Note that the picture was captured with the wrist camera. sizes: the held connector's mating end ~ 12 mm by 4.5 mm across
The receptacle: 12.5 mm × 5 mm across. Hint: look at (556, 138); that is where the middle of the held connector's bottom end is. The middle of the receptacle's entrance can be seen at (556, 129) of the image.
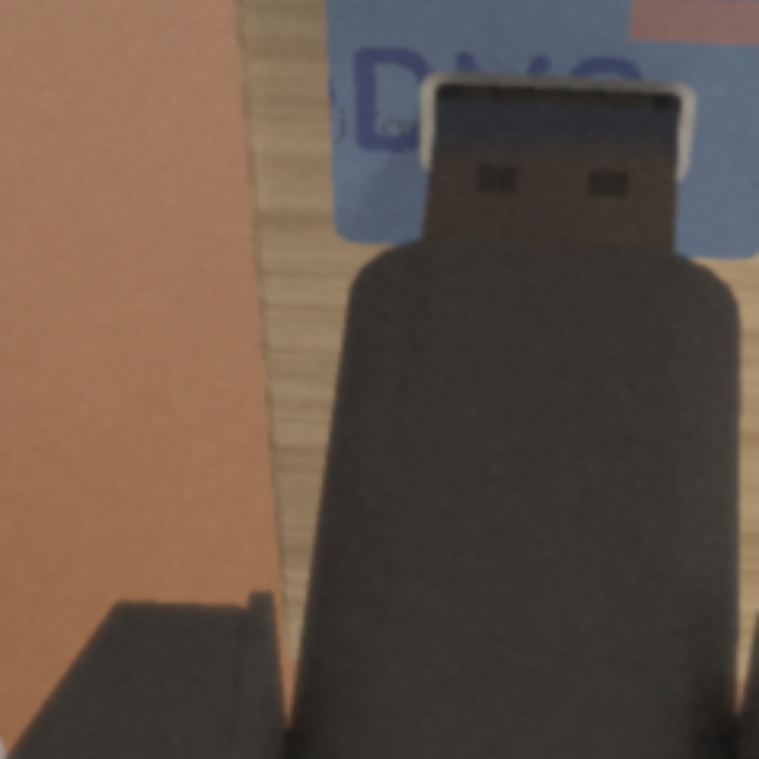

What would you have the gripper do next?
Tilt the held connector's back end 3 degrees toward the viewer, pivoting on its tip. Shift the held connector 1 mm away from the viewer. Then slide it straight in.
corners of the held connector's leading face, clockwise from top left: (436, 95), (680, 107), (672, 180), (437, 168)
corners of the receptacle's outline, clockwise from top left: (433, 81), (684, 92), (673, 175), (433, 165)
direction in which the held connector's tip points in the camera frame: [0.07, -0.86, 0.51]
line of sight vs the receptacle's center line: 37 degrees
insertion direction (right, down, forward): [0.04, -0.83, 0.56]
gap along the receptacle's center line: 2 mm
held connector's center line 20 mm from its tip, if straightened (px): (548, 423)
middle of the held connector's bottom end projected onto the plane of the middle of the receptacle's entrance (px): (557, 115)
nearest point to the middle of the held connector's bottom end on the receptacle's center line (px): (555, 152)
